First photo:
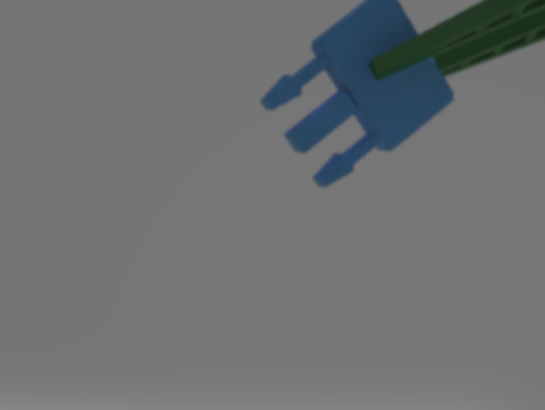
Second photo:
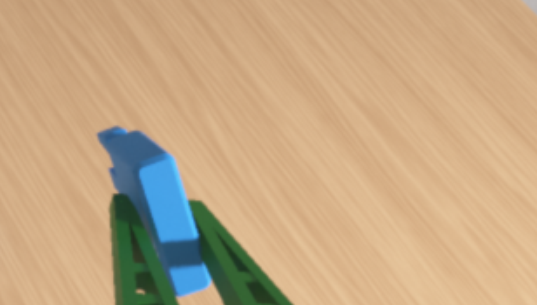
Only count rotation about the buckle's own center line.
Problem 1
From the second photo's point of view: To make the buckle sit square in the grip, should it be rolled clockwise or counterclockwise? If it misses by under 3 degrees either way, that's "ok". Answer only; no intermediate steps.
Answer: clockwise

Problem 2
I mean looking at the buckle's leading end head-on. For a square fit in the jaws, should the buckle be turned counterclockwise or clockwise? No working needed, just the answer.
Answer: counterclockwise

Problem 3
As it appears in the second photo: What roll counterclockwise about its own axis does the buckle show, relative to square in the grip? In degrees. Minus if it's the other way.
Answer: +26
